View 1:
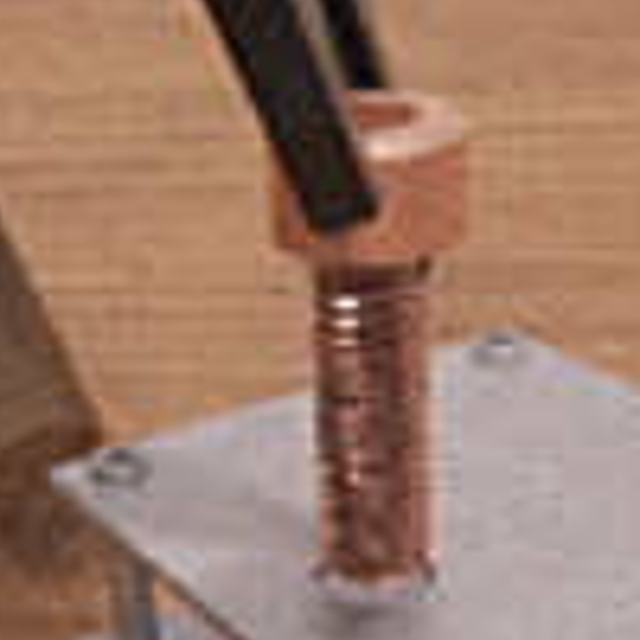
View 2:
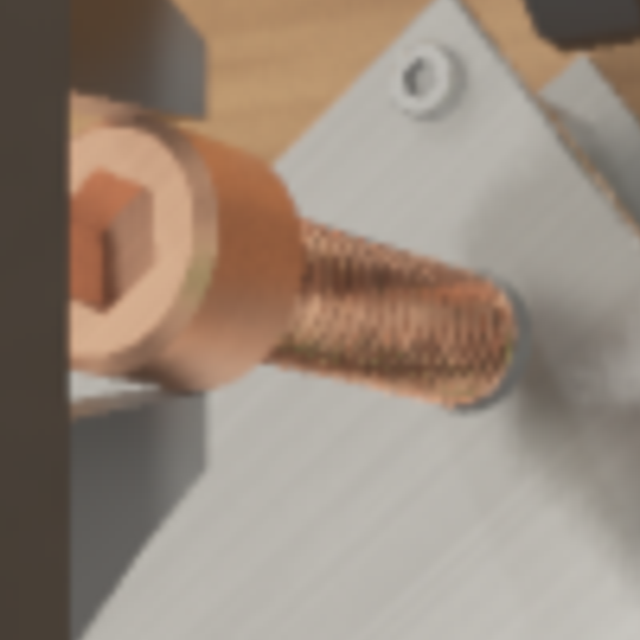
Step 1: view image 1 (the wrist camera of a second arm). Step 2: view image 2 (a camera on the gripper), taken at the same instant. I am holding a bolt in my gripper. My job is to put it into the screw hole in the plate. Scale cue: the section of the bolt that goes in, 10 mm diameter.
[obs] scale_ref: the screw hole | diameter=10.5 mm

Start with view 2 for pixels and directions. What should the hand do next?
It's lined up and straight, so slide it straight in.
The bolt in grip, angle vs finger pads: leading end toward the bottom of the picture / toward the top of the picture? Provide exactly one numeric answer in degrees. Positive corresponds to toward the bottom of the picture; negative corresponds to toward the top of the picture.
10
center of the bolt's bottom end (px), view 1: (374, 560)
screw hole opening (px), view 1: (375, 573)
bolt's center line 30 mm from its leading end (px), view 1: (368, 234)
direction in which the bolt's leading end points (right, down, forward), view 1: [0.11, 0.89, 0.44]
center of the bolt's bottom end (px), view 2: (459, 338)
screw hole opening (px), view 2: (469, 342)
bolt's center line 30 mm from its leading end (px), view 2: (203, 269)
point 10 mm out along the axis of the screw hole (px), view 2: (393, 321)
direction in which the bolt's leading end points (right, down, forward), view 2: [0.55, 0.17, 0.82]
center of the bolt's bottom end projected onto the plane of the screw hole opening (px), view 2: (469, 341)
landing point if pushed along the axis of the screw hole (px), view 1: (375, 573)
